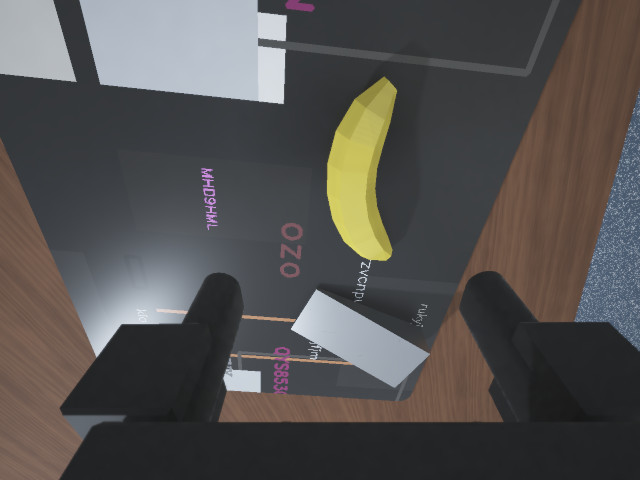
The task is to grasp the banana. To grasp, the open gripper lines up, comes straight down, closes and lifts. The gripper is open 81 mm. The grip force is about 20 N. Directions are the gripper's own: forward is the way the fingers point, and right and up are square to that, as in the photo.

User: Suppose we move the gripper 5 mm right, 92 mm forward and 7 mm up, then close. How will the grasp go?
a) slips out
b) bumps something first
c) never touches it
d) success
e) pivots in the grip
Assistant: d

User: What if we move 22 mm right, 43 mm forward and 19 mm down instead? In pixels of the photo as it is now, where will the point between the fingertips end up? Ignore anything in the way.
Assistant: (384, 267)

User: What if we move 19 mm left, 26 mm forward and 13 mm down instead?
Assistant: (304, 279)

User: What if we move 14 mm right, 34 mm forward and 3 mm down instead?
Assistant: (374, 251)

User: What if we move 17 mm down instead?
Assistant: (349, 327)
